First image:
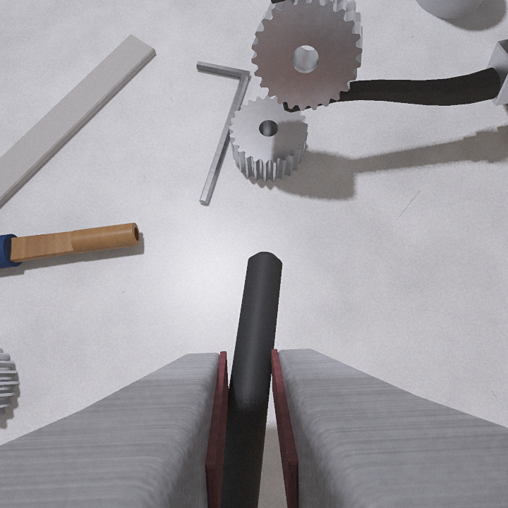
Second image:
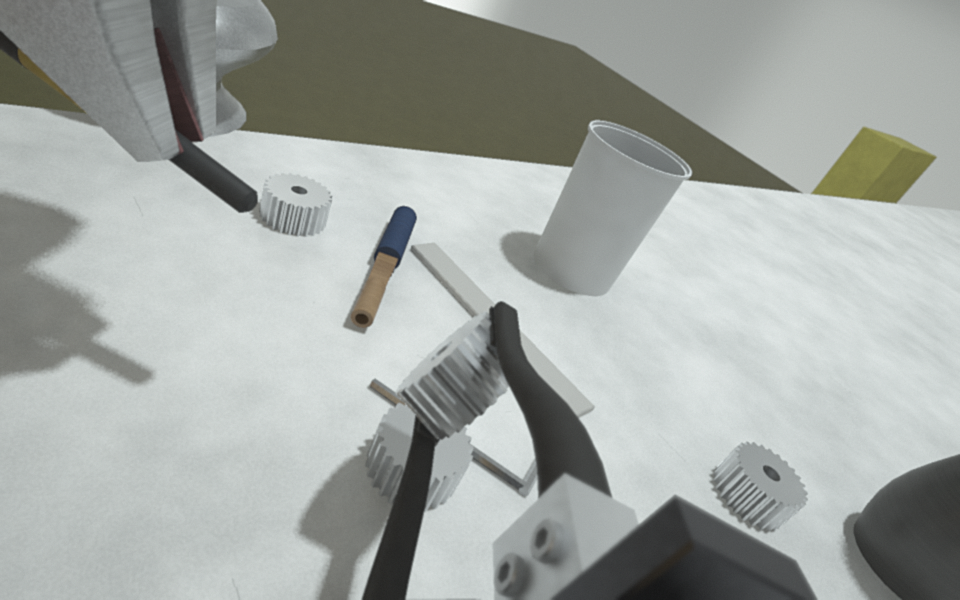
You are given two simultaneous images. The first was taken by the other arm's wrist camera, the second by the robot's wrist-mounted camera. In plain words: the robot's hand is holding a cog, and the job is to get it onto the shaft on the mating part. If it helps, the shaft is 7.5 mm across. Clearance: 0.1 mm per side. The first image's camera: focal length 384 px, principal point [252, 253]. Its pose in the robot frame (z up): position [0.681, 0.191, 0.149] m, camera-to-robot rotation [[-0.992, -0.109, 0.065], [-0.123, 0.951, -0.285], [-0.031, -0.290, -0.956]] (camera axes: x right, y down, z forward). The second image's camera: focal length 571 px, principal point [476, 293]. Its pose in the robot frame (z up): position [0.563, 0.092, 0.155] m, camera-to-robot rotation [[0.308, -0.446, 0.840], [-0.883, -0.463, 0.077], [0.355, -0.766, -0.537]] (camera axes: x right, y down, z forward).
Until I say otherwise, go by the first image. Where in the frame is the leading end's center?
[305, 59]
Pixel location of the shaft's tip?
[265, 256]
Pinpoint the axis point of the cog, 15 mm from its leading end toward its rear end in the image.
[310, 38]
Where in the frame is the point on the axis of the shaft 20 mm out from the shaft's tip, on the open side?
[275, 183]
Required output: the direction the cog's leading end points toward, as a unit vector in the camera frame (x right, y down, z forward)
[-0.19, 0.75, -0.63]
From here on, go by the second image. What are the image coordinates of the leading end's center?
[441, 351]
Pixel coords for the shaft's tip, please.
[252, 205]
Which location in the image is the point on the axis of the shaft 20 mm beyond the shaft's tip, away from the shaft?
[312, 250]
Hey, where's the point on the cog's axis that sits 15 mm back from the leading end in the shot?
[478, 393]
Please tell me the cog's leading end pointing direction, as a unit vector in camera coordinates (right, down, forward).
[-0.66, -0.75, -0.09]
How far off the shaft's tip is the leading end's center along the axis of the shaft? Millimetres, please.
64 mm
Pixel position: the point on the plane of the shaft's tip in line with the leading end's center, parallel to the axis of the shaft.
[244, 203]
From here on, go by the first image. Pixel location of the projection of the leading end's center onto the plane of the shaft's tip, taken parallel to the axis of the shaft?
[286, 253]
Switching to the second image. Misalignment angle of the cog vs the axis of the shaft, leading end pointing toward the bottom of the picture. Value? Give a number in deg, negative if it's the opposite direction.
-11
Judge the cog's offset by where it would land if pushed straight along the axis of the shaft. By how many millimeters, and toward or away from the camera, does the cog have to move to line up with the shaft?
5 mm away from the camera.
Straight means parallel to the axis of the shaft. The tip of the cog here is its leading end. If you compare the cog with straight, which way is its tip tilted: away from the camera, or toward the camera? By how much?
Toward the camera, 5 degrees
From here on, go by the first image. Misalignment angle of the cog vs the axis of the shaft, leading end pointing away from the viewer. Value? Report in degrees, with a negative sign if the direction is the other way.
-12
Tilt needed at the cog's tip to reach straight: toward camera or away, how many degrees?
Away, 12°
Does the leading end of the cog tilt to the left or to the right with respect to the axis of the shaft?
left
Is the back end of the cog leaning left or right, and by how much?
Right, 4°
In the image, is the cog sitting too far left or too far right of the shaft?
Right
